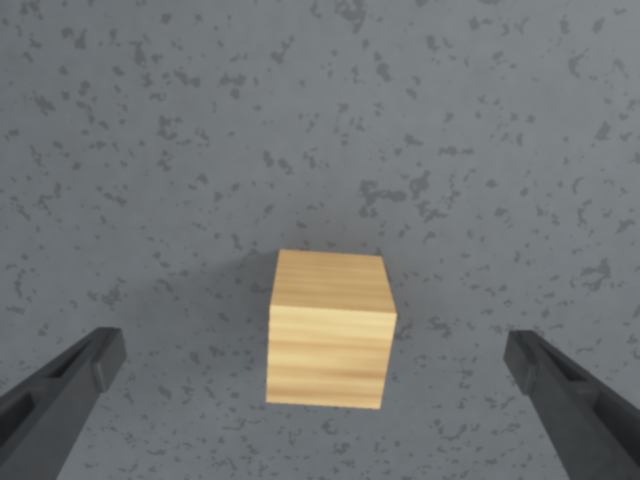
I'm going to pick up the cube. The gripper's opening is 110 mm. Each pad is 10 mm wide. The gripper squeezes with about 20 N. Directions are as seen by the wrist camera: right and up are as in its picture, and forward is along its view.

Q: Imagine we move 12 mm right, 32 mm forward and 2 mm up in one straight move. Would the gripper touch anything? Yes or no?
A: No

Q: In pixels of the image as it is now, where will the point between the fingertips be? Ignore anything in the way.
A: (349, 317)

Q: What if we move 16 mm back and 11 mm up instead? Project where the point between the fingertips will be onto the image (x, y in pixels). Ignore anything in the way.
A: (315, 312)

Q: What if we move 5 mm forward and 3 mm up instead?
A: (315, 328)

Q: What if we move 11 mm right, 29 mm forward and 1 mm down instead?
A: (348, 326)

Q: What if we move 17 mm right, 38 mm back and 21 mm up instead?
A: (395, 284)

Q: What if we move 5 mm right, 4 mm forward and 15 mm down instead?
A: (334, 391)

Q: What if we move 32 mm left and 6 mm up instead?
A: (205, 321)

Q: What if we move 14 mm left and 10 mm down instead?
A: (268, 378)
